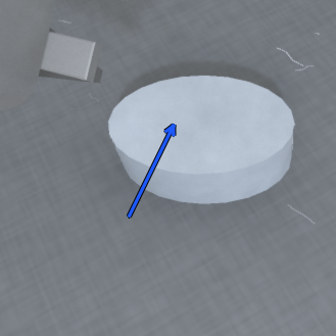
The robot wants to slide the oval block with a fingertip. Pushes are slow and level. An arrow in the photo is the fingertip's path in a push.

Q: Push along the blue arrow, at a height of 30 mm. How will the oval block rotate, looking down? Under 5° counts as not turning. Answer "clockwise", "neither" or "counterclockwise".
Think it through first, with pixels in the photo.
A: The push goes from (129, 216) to (173, 125).
In the photo, it goes mostly up.
The center of mass is at (204, 139). Projected to the push's height, it's at (202, 133).
The push's line passes left of the center of mass.
Pushing up, left of the center of mass, turns it clockwise.
Answer: clockwise
